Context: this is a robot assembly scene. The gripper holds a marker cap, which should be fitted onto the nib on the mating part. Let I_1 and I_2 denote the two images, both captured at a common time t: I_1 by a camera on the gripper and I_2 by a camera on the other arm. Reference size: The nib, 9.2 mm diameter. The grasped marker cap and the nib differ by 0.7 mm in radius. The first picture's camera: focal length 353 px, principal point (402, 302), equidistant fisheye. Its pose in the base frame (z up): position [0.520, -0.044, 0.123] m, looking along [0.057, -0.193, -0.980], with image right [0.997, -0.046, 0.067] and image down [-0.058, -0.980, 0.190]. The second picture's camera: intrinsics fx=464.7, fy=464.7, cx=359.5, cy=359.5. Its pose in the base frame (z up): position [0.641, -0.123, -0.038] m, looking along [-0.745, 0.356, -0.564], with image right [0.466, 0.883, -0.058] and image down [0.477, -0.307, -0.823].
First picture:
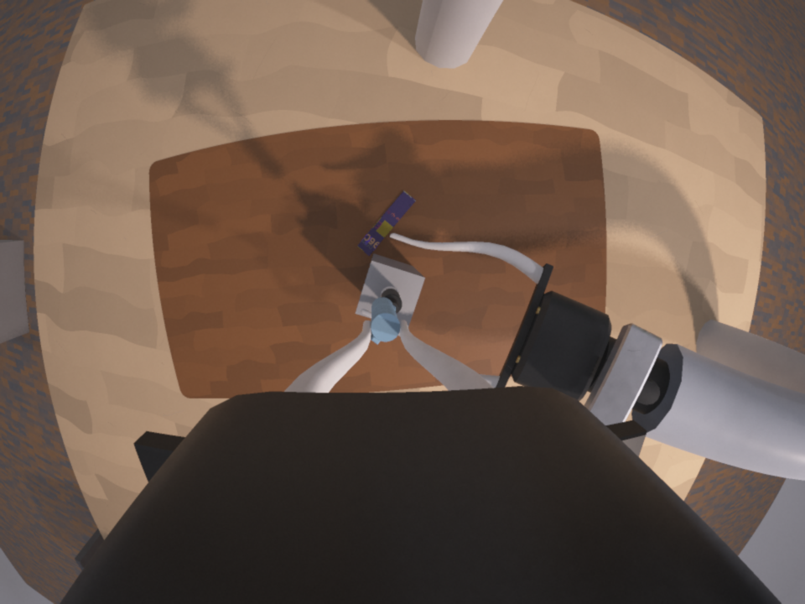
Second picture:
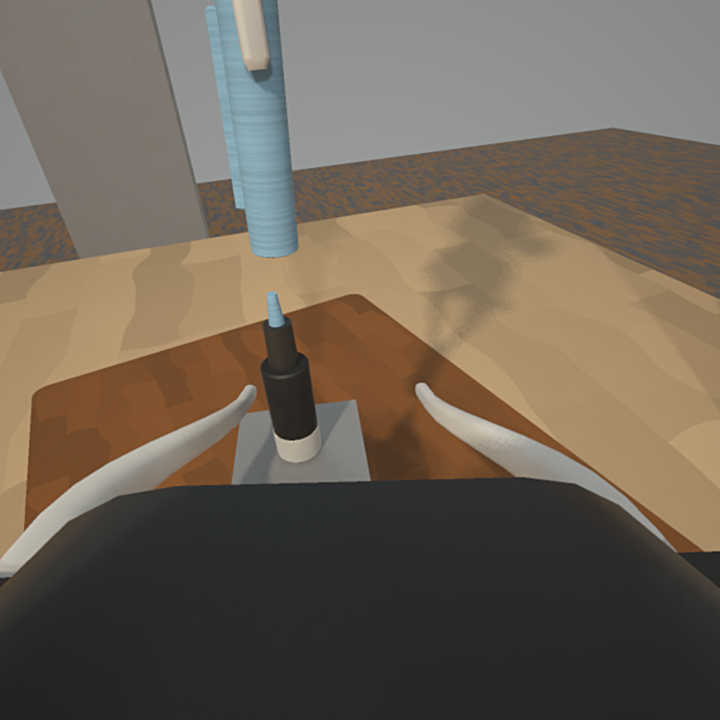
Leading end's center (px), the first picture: (382, 307)
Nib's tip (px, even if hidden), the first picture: (393, 311)
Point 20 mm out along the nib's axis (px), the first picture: (394, 319)
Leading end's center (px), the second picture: (275, 249)
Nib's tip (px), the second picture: (271, 293)
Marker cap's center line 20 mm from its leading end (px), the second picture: (266, 173)
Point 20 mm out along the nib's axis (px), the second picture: (258, 221)
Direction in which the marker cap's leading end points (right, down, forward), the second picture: [0.01, 0.83, 0.56]
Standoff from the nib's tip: 10 mm
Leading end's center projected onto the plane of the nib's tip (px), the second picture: (280, 280)
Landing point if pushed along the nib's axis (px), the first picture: (382, 304)

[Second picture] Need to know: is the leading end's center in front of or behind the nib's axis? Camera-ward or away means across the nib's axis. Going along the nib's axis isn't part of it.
Behind

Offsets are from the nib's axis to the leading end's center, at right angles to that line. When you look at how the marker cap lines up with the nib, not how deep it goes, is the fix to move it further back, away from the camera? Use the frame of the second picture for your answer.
No

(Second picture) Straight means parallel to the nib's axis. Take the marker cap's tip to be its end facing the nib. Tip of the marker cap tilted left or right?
Left

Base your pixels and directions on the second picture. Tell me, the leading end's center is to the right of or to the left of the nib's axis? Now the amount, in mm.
3 mm right

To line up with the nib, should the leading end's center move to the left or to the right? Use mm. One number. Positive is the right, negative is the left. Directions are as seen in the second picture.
-3
